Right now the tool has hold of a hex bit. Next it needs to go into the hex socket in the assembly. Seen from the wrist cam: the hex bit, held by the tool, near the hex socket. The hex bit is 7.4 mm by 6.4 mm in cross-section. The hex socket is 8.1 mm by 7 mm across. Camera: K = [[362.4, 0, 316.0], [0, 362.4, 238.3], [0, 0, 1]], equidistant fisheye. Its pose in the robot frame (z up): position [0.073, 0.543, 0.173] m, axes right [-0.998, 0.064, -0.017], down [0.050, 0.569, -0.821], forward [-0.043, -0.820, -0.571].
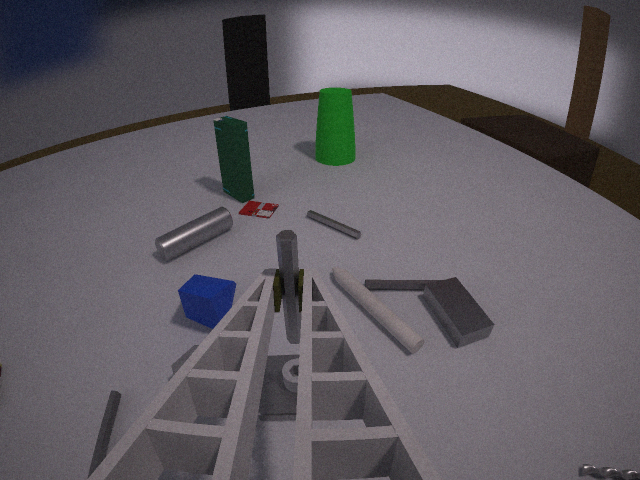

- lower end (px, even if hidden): [295, 339]
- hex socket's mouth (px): [297, 370]
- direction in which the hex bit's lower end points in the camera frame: [0.02, 0.82, 0.57]
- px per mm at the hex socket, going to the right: 2.0
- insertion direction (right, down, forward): [0.02, 0.82, 0.57]
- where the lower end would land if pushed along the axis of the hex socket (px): [298, 373]
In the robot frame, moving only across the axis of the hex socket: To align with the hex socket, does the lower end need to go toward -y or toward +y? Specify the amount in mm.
2.2 mm -y
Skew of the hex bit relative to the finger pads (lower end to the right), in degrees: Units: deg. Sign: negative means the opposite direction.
1
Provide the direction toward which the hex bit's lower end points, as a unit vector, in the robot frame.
[0.00, 0.00, -1.00]
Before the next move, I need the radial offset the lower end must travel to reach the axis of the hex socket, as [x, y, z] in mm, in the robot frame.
[0.6, -2.2, 0.0]
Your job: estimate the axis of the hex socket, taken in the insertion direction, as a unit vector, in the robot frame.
[0.00, 0.00, -1.00]
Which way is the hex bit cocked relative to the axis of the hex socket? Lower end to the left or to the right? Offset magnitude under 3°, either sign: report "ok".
ok
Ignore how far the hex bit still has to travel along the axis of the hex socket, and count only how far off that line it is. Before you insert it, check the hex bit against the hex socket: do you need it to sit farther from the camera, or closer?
Farther
